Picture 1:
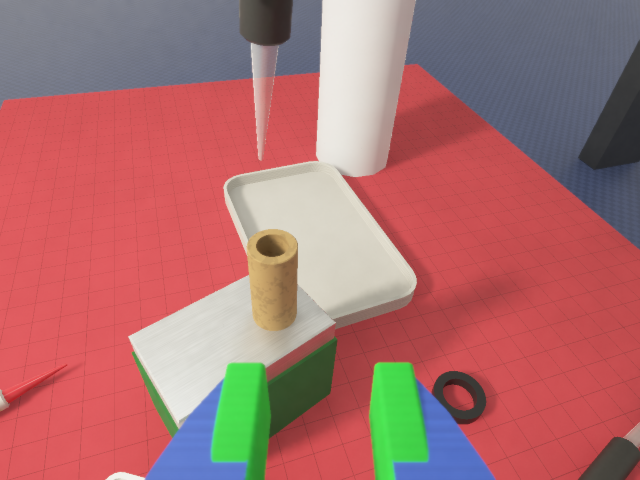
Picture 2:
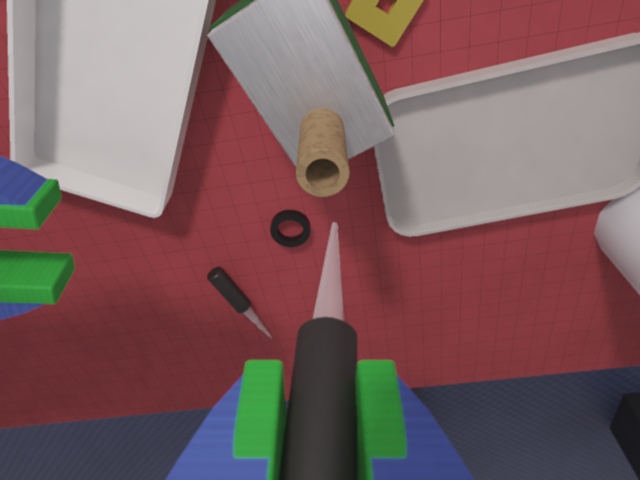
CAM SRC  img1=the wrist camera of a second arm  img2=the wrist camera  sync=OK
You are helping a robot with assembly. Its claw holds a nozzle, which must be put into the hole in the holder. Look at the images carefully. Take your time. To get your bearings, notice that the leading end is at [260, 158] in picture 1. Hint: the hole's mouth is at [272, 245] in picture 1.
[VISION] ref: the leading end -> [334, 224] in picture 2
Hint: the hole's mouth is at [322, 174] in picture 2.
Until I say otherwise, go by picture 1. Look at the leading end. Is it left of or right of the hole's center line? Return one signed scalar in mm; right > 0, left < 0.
-3

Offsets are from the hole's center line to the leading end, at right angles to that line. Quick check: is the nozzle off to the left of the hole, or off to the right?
It's off to the left.

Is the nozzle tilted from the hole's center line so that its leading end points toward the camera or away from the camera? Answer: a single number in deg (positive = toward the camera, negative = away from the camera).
-4

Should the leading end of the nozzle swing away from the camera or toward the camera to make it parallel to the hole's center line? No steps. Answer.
toward

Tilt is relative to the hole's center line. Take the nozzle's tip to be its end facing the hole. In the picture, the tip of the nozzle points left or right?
left

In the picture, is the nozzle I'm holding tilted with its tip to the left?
Yes

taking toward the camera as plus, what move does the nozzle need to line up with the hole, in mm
+4 mm
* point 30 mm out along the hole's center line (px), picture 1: [270, 187]
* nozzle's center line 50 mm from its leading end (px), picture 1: [265, 14]
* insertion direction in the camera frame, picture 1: [-0.05, 0.73, 0.68]
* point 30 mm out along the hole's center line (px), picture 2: [323, 214]
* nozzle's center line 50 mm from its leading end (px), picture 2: [326, 354]
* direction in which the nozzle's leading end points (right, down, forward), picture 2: [0.07, -0.64, 0.76]
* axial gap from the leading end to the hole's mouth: 40 mm
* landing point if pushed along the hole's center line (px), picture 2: [331, 167]
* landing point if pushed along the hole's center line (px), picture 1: [264, 239]
